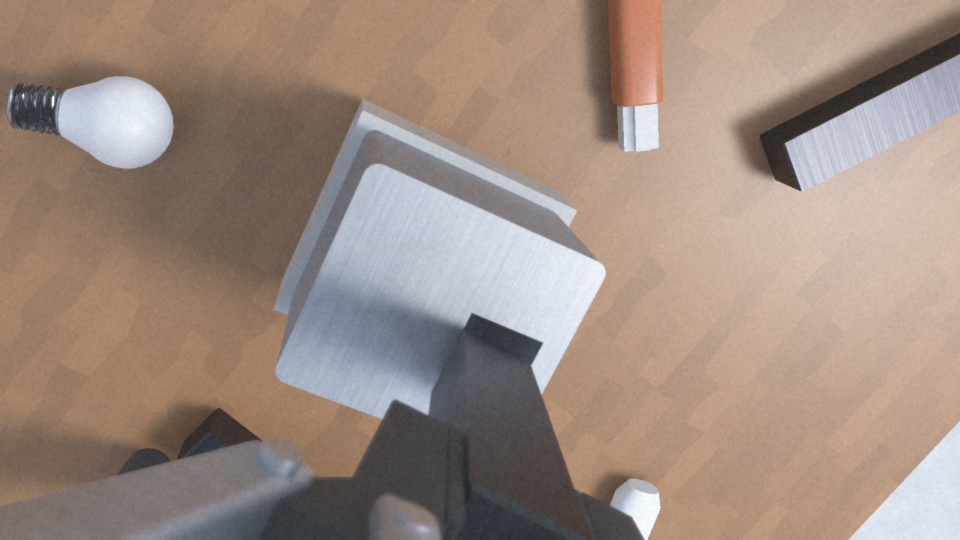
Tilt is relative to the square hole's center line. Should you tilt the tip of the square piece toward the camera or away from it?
toward

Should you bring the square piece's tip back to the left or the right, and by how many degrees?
The left, 3°

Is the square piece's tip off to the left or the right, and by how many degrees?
The right, 3°

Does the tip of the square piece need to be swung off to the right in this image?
No.

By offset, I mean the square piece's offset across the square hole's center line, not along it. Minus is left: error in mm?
-3.4 mm

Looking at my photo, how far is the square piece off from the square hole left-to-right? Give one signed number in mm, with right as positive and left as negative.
-3.4 mm

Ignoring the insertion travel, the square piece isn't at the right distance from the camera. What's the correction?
Bring it closer to the camera.

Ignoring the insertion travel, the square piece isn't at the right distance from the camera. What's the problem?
It's too far from the camera.

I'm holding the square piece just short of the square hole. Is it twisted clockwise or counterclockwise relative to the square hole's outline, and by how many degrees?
Clockwise, 2 degrees.
